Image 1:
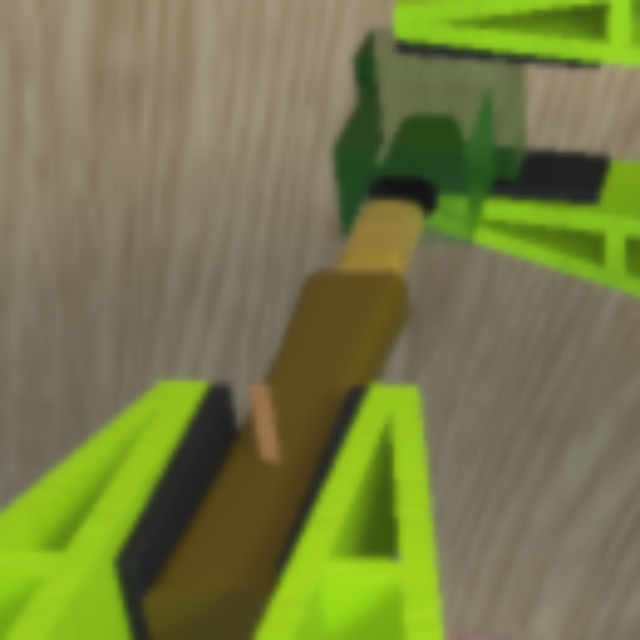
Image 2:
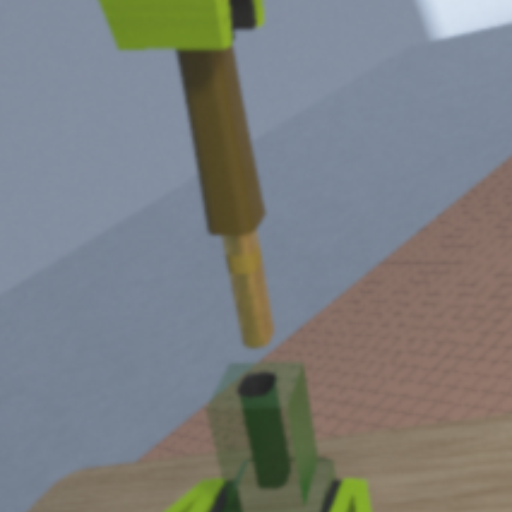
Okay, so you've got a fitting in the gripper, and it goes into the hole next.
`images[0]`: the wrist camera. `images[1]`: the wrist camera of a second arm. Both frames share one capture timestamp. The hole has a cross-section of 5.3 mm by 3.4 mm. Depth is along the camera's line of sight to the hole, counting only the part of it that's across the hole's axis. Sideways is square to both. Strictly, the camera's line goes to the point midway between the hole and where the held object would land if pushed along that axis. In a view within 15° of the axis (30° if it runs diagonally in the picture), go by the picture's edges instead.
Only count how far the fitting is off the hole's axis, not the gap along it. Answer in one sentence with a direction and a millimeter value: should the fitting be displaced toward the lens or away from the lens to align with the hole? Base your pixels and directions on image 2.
It should be displaced 1.0 mm away from the lens.
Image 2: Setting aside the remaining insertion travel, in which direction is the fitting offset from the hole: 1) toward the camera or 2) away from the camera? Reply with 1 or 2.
1
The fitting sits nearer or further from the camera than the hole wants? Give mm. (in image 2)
Nearer, 1.0 mm.
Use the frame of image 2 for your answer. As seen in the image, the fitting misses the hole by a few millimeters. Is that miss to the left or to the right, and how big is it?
To the right, 1.1 mm
